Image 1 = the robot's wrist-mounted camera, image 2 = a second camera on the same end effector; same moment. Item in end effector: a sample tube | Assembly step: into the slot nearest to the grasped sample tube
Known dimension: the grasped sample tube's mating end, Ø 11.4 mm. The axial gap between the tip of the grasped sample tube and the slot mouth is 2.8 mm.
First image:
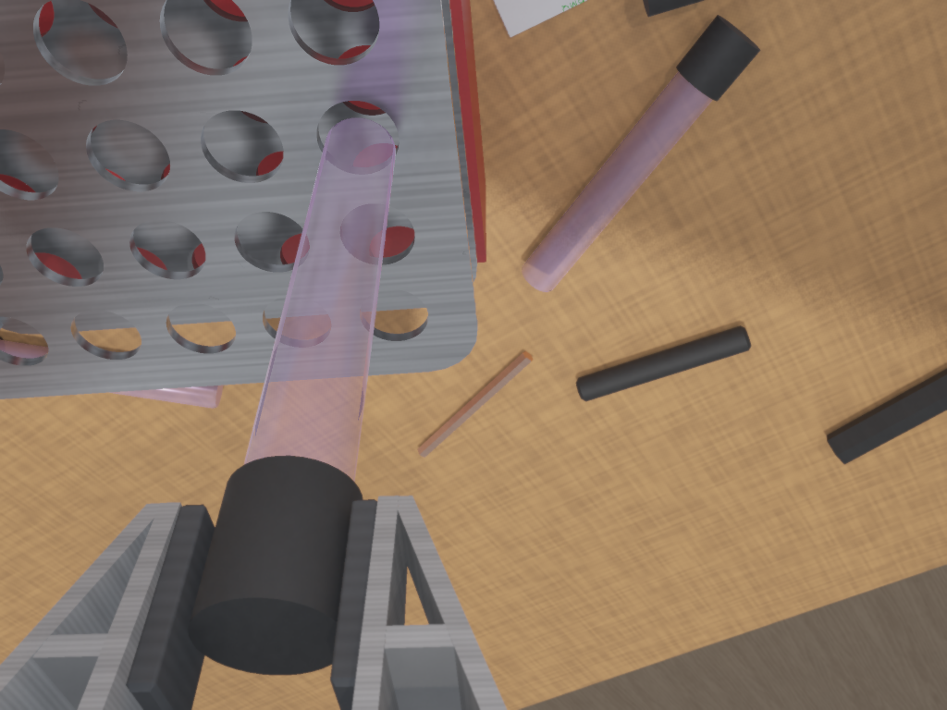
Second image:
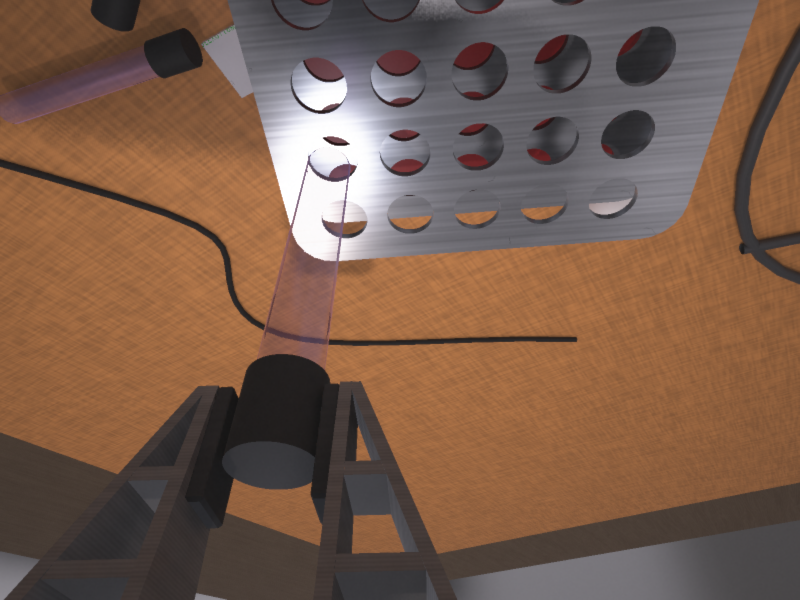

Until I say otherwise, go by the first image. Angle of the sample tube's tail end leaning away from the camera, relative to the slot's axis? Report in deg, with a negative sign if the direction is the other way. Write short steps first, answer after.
If it were straight, the sample tube would be seen about 30° from end-on
It's seen about 30° from end-on
Its tail end leans 30 - 30 = 0°
=> 0
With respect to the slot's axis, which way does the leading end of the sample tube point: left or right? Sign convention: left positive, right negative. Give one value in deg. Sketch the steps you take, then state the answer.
Leading end at [361, 147]
50 mm back along its center line: [320, 360]
If it were straight, that would be at [320, 362]
The difference has a component of 0.3 px right
At about 8.63 px/mm, that's 0.3 / 8.63 = 0.0 mm
Its tail end leans asin(0.0 / 50) = 0° that way
=> 0
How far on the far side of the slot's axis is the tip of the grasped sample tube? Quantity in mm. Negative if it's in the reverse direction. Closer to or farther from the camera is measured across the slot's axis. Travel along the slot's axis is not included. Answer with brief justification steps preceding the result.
The first image: leading end at [361, 147], slot at [357, 138]
The second image: leading end at [329, 165], slot at [332, 159]
Let g be the gap along the axis, d the offset away from the first image's camera, and s the offset to the right in the first image
s ≈ 0.7 mm
In the first image it looks 1.2 mm out along the axis: 0.5 g + 0.87 d = 1.2
In the second image it looks 1.6 mm out along the axis: 0.48 g - 0.88 d - 0.01 s = 1.6
Solving: g = 2.9 mm, d = -0.3 mm
=> -0.3
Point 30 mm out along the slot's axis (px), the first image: [336, 247]
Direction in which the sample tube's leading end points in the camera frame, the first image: [-0.01, -0.69, 0.73]
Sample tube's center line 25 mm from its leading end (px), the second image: [318, 220]
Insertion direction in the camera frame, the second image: [-0.01, -0.68, 0.73]
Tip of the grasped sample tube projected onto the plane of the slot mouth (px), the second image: [330, 159]
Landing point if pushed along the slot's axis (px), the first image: [362, 138]
